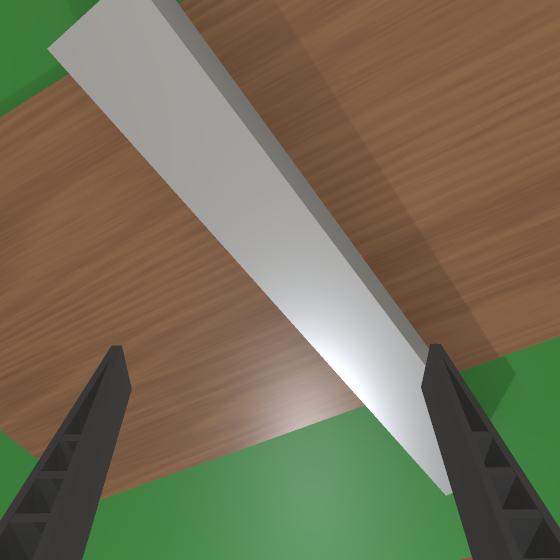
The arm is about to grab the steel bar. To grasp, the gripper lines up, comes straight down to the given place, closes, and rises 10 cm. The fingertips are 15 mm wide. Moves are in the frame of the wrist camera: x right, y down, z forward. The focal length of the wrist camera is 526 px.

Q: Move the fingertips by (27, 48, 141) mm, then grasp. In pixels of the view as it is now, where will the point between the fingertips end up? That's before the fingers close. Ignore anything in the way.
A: (331, 416)

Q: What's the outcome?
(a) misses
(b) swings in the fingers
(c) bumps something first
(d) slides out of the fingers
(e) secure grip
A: c

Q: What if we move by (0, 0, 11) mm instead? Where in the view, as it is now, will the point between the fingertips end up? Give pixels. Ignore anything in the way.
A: (276, 360)

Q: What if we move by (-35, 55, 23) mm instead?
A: (154, 544)

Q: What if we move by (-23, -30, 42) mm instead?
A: (205, 254)

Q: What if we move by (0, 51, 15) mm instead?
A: (276, 545)

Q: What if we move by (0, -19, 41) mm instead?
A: (277, 288)

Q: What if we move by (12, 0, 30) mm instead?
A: (316, 350)

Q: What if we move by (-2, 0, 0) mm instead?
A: (267, 367)

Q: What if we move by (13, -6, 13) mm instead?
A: (324, 335)
